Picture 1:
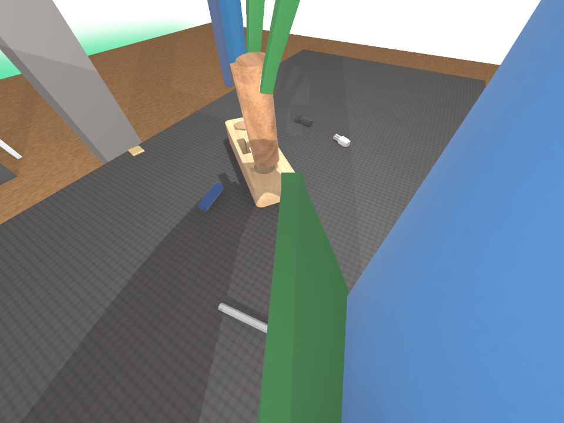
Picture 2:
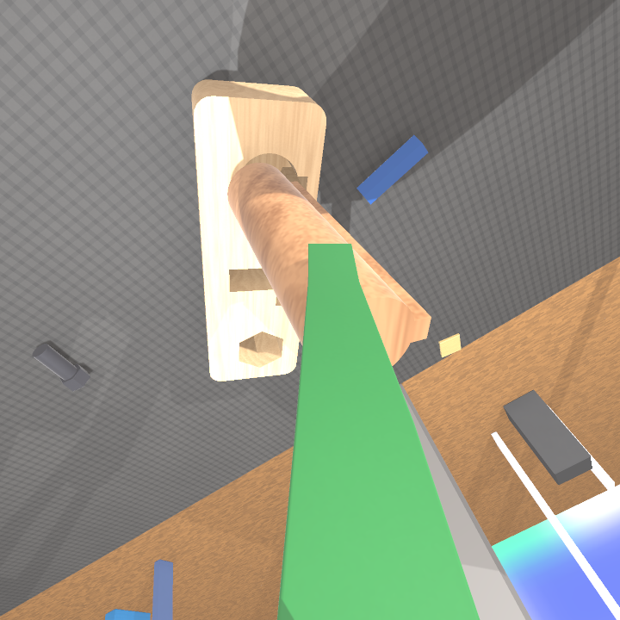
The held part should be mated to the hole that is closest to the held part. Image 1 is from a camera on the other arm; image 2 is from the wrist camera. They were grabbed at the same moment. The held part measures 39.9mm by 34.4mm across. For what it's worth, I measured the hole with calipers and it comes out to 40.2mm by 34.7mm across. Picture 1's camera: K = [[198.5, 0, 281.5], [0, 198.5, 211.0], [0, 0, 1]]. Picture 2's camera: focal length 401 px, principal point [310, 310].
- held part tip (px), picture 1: [268, 158]
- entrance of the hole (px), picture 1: [264, 166]
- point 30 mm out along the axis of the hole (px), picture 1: [263, 150]
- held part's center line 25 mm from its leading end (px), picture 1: [266, 146]
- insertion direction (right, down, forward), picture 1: [0.00, 0.61, 0.80]
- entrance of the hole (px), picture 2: [269, 183]
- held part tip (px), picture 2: [258, 194]
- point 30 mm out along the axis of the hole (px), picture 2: [278, 205]
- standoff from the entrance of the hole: 12 mm
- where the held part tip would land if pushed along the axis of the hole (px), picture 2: [255, 185]
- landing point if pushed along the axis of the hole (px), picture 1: [268, 165]

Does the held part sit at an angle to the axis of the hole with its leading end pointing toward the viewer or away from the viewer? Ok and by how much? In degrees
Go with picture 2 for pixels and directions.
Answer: 1° away

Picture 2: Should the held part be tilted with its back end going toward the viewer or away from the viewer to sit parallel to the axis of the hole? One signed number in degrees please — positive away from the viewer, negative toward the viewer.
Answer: +1

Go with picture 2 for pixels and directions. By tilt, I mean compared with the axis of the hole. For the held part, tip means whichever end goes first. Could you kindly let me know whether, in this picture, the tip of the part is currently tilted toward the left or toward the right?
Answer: The tip is tilted toward the left.

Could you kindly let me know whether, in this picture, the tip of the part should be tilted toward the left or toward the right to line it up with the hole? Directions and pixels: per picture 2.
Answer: The tip should be tilted toward the right.

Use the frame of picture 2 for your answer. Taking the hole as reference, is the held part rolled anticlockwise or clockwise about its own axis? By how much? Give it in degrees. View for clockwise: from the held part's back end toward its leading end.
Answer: 6° anticlockwise

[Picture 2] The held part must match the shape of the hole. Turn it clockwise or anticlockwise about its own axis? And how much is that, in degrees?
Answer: 6° clockwise

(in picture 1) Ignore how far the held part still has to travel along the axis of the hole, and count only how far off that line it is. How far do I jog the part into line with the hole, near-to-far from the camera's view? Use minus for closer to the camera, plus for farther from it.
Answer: -3 mm

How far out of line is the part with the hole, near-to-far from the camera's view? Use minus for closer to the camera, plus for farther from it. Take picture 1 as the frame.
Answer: +3 mm

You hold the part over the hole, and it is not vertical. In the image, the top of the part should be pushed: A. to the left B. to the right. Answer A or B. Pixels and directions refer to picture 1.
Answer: B

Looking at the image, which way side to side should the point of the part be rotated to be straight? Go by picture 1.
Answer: Left
